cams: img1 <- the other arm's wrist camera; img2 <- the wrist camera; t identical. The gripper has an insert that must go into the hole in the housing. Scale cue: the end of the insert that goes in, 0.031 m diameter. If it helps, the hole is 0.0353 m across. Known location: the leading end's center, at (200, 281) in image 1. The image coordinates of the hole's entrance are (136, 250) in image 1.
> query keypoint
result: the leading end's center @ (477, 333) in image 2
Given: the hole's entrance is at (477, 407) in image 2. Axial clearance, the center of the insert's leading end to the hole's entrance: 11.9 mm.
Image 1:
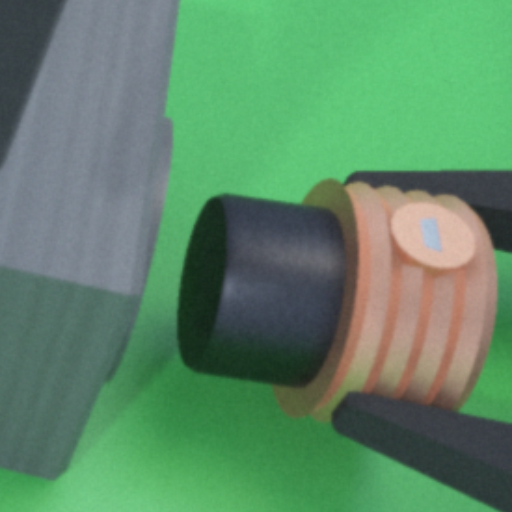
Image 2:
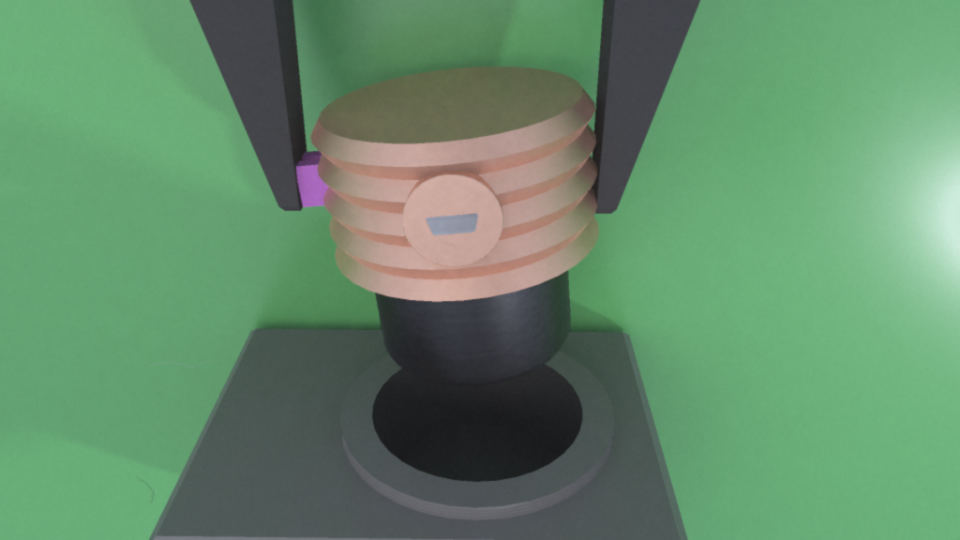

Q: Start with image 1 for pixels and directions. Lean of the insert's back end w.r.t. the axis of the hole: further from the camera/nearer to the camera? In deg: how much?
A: 4.2° further
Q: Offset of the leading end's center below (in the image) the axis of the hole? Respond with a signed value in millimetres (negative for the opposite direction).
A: 2.7
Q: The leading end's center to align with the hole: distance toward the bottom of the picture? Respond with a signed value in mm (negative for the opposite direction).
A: -2.7
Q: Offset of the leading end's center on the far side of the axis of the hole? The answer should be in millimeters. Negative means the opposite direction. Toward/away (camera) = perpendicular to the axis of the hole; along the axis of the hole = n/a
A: 3.4
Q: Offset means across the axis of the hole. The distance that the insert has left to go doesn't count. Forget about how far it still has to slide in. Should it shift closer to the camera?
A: Yes
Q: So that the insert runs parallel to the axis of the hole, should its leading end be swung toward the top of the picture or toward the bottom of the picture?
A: Up
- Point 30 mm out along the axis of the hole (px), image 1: (318, 291)
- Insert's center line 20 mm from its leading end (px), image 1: (319, 299)
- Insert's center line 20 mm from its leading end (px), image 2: (465, 224)
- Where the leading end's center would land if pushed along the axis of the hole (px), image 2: (477, 391)
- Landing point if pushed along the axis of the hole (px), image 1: (130, 266)
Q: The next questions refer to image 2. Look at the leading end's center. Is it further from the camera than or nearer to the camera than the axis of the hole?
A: Further
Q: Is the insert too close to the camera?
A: No.
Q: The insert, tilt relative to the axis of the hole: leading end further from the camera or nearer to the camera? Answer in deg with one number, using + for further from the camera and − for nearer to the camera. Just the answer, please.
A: -0.7
